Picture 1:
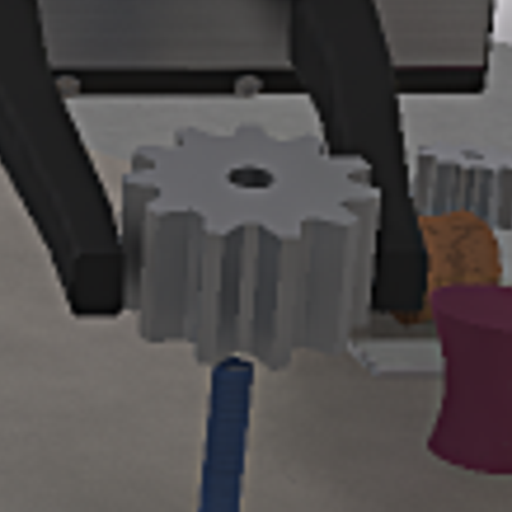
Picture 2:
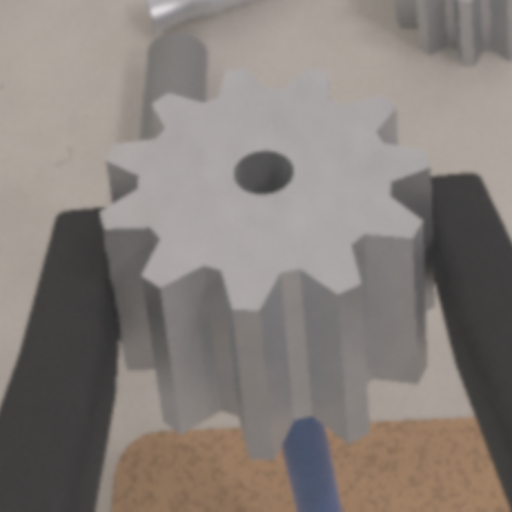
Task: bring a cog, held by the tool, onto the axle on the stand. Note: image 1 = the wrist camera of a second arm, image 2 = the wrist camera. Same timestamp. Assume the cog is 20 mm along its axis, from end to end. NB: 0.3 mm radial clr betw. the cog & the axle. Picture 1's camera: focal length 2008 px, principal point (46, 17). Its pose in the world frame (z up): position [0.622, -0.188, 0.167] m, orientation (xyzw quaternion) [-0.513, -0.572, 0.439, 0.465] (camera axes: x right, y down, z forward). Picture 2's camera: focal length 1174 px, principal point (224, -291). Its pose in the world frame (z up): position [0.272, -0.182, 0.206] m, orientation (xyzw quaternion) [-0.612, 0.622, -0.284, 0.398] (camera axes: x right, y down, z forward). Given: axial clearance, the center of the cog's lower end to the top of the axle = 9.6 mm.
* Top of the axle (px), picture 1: (233, 364)
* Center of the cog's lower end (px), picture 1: (242, 303)
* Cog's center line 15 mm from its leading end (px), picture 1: (249, 209)
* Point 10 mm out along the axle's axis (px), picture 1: (240, 297)
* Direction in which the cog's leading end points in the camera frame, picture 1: [-0.03, 0.93, 0.37]
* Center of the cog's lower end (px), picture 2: (276, 310)
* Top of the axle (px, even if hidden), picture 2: (288, 368)
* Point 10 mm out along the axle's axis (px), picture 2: (277, 319)
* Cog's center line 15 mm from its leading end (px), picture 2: (267, 207)
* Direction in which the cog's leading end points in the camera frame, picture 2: [0.09, 0.93, 0.35]
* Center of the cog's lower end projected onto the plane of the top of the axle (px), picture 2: (286, 357)
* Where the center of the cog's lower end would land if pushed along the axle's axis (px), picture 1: (235, 367)

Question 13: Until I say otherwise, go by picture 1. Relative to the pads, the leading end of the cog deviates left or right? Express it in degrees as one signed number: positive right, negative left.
0

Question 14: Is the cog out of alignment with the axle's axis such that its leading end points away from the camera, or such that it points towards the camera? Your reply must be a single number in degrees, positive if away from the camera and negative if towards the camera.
12

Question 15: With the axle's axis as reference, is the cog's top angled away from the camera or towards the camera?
Towards

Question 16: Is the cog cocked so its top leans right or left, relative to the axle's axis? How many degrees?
Left, 2°

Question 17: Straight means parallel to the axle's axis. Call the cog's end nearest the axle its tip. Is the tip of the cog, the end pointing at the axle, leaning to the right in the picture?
Yes

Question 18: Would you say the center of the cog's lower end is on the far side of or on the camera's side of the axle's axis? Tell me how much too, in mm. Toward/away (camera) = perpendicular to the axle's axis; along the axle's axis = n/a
Camera's side, 1.3 mm

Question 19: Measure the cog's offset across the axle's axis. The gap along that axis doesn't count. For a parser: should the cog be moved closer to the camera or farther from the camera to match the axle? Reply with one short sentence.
It should be moved farther from the camera.

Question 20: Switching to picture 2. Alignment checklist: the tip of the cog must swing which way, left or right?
right

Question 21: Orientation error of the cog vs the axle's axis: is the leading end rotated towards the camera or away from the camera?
Towards
